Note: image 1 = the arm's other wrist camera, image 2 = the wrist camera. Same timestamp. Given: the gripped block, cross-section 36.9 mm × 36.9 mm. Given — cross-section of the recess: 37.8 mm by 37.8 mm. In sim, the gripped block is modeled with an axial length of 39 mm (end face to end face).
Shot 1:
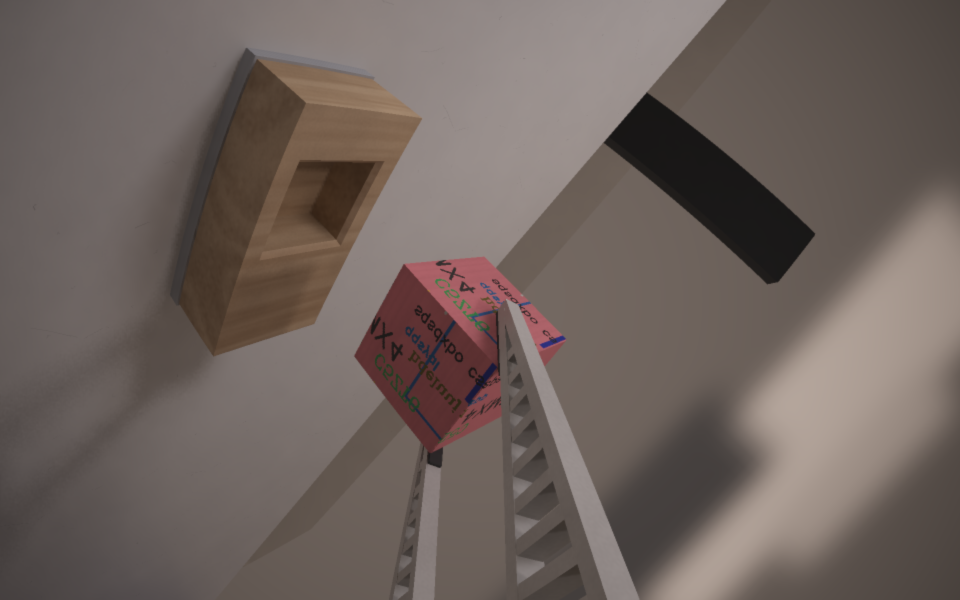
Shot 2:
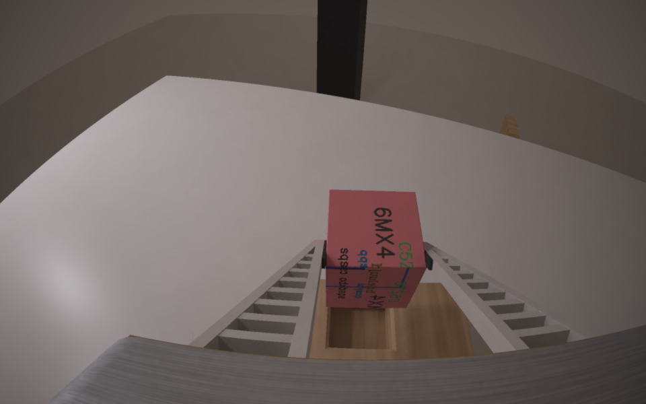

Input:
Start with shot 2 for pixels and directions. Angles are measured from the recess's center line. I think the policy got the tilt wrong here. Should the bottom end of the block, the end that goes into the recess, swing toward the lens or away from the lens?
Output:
toward

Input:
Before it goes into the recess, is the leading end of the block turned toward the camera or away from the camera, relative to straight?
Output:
away

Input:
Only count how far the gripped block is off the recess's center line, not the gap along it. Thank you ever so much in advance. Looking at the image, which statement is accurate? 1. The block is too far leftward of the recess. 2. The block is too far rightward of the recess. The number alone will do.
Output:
1

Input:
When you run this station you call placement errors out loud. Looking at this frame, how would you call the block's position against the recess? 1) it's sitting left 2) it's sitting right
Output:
1

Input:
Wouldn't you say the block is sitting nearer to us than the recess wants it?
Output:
Yes

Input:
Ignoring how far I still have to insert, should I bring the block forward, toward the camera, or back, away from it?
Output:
I should bring it back.
